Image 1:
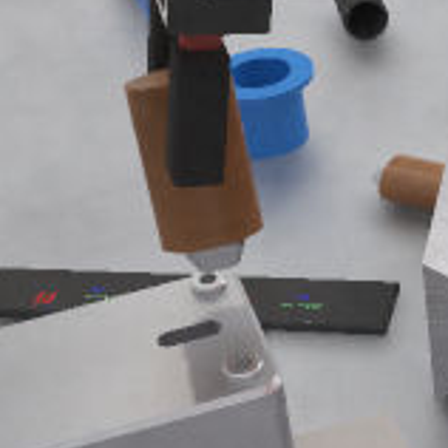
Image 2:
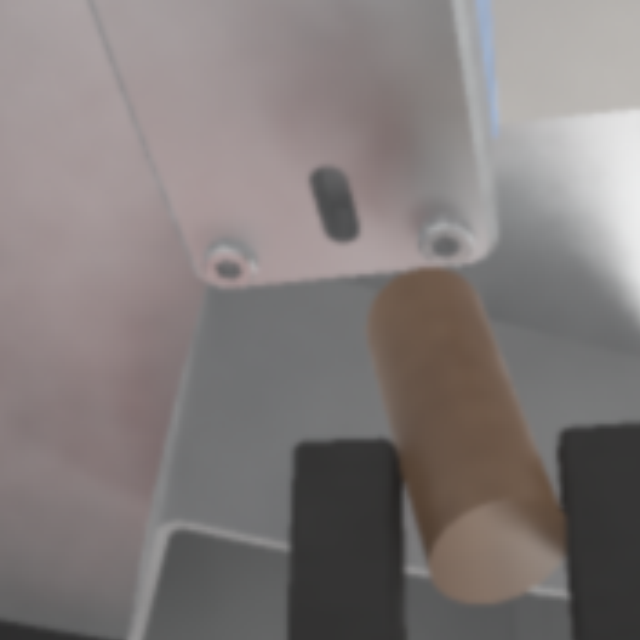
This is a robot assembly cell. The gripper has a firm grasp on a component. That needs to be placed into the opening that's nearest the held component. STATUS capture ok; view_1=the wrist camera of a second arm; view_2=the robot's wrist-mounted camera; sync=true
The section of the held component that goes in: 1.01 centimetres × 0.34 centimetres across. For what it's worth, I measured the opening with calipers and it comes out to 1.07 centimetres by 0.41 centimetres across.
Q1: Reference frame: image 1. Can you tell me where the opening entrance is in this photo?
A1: (189,333)
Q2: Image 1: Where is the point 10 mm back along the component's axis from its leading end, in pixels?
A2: (207,210)
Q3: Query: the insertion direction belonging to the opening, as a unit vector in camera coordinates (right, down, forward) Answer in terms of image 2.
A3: [-0.07, -0.67, 0.74]
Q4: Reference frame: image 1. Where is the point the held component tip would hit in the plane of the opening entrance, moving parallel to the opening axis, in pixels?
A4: (225,296)
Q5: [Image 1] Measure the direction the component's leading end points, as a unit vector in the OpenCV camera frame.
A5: [0.20, 0.90, 0.38]
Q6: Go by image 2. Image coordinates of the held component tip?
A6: (414,290)
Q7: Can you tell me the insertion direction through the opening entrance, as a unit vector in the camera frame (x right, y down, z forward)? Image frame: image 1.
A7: [0.15, 0.80, 0.58]
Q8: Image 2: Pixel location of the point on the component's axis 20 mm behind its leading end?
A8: (461,437)
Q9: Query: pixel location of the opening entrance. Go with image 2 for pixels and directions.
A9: (335,205)
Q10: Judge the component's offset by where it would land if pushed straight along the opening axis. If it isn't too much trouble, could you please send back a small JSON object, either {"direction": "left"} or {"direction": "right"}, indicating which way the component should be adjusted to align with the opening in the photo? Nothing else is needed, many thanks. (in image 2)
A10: {"direction": "left"}
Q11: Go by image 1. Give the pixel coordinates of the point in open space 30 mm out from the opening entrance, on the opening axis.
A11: (155,175)
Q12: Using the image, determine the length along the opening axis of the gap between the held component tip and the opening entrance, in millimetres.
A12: 5.9
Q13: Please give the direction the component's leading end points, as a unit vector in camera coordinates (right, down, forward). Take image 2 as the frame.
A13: [-0.30, -0.63, 0.72]
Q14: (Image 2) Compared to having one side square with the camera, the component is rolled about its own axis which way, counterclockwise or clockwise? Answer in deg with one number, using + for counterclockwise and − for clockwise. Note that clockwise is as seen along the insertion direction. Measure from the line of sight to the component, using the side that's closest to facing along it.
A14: -6
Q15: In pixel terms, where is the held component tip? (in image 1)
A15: (219,267)
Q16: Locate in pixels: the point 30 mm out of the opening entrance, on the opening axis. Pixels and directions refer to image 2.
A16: (308,440)
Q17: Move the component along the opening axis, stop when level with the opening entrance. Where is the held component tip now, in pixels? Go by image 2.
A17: (415,251)
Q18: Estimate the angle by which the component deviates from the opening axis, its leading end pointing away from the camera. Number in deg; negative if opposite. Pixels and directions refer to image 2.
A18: 3
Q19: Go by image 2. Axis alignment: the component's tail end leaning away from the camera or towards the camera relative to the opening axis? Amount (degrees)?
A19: 3° towards
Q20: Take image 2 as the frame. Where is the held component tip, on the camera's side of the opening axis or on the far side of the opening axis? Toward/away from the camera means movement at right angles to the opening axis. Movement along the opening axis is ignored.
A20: Far side
